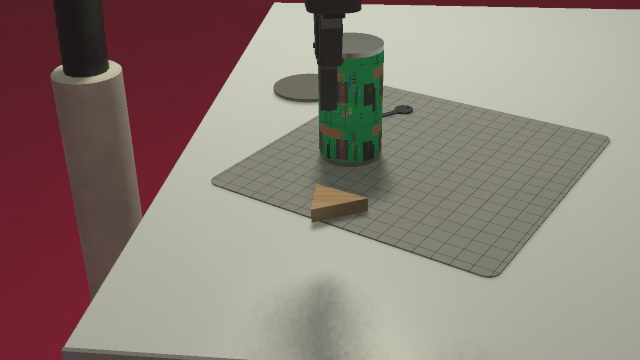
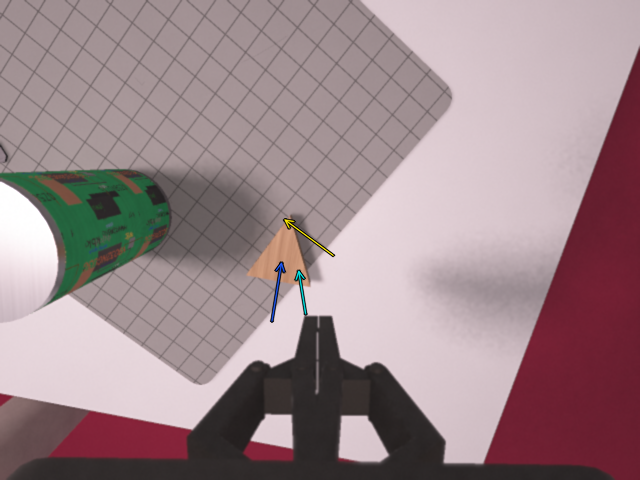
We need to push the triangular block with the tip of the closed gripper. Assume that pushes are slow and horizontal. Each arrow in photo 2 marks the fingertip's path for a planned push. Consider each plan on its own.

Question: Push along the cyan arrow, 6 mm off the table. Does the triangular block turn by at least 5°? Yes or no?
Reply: Yes

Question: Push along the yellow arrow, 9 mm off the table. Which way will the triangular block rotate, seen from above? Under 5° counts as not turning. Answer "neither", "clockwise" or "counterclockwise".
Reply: counterclockwise
